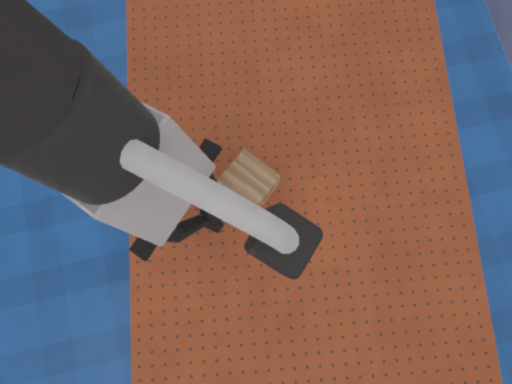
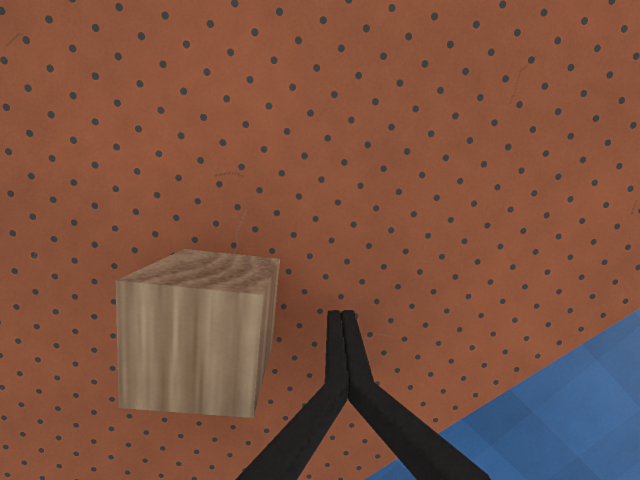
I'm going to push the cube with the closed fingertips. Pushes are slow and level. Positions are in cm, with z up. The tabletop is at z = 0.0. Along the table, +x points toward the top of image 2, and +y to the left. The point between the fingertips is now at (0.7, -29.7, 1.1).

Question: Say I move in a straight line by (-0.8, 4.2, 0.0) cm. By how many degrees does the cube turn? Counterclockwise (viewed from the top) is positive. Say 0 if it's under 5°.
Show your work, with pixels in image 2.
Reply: The push goes from (340, 320) to (224, 341).
In image 2, it goes mostly left.
The center of mass is at (213, 320). Projected to the push's height, it's at (220, 310).
The push's line passes below the center of mass.
Pushing left, below the center of mass, turns it clockwise.
Answer: -49
